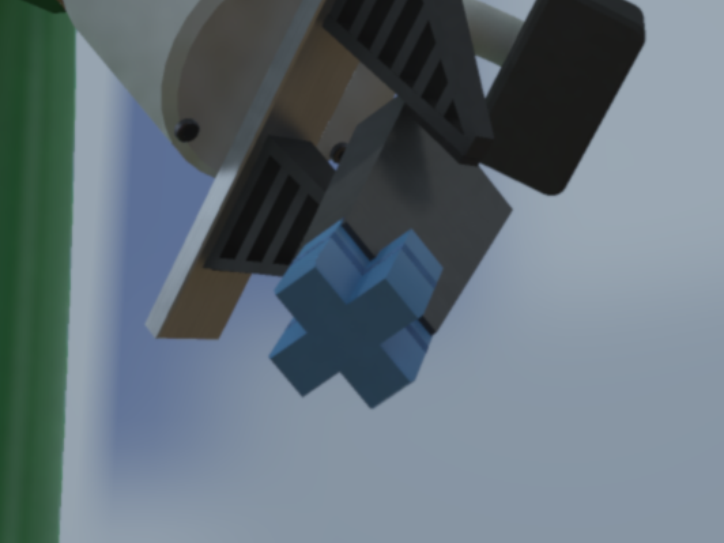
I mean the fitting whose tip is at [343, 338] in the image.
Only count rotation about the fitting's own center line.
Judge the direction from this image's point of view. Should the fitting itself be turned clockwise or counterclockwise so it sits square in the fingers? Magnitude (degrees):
counterclockwise, 25°
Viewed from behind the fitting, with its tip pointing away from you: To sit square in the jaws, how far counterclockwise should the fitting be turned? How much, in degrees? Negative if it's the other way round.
-25
